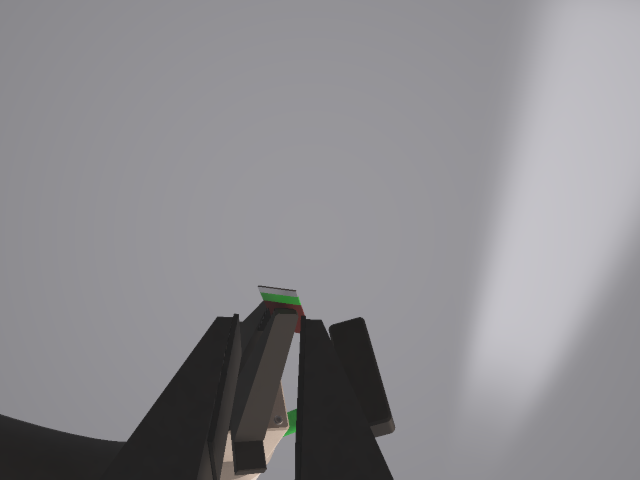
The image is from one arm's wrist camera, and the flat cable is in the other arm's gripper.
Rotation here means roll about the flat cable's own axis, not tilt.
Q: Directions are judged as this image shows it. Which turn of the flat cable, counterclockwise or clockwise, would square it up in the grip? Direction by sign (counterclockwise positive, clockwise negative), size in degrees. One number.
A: 28

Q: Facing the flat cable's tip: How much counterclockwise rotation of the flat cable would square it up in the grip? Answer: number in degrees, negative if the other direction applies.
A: 28

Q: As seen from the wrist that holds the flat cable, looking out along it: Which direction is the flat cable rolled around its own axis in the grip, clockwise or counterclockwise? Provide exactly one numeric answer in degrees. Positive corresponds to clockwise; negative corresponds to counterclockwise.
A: -28
